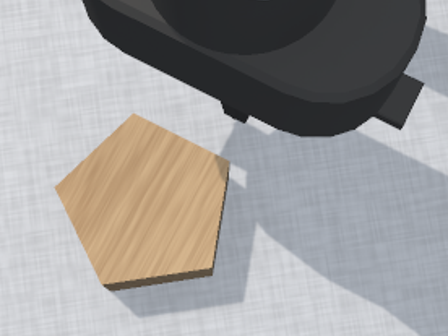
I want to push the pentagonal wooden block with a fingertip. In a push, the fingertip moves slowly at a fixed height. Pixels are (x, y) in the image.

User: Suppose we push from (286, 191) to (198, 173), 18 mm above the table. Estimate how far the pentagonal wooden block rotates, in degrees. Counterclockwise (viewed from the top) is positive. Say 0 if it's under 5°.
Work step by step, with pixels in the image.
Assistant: In the image, it goes mostly left.
The center of mass is at (149, 208).
The push's line passes above the center of mass.
Pushing left, above the center of mass, turns it counterclockwise.
Answer: 16
